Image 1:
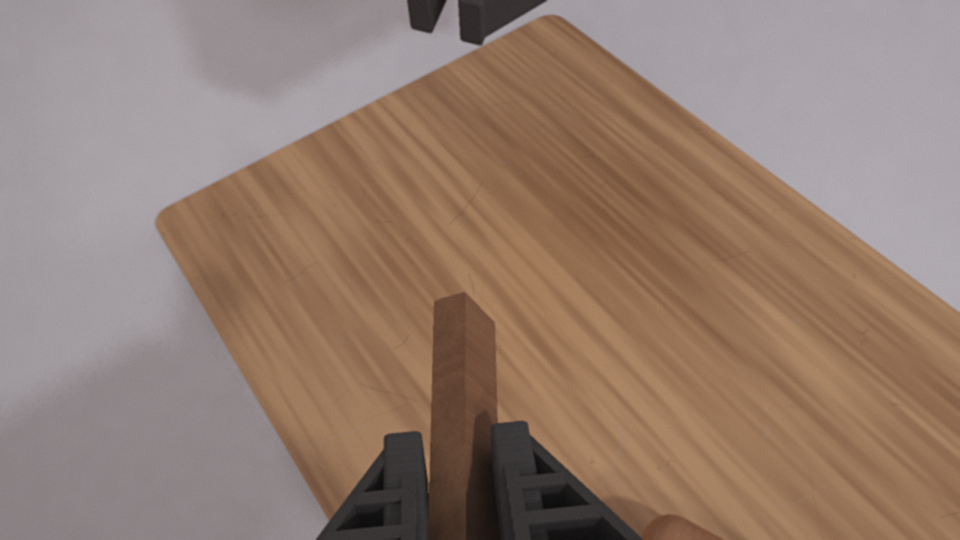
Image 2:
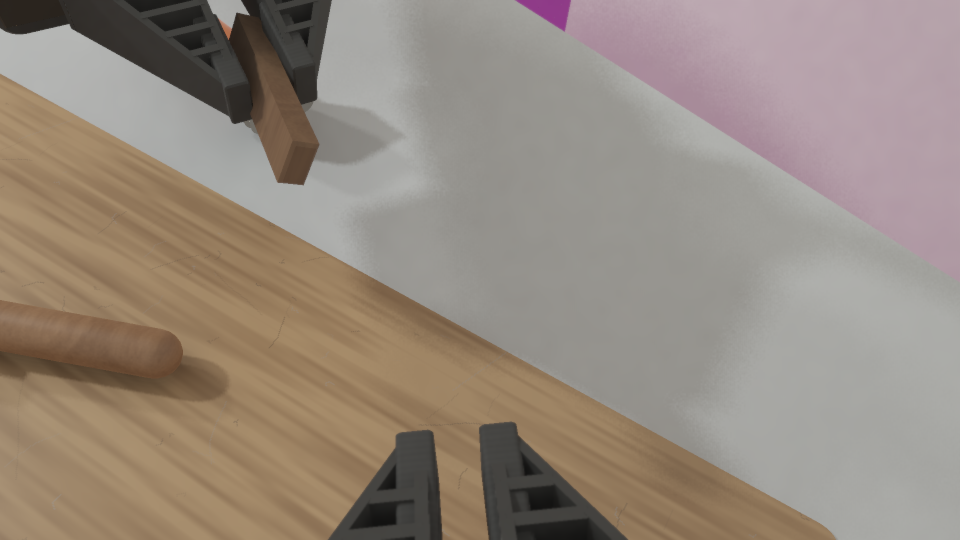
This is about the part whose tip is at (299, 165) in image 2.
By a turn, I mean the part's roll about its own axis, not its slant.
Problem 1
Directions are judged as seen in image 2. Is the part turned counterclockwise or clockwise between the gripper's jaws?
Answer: Clockwise

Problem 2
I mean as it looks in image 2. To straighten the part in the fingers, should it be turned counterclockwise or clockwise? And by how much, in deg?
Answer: 27° counterclockwise
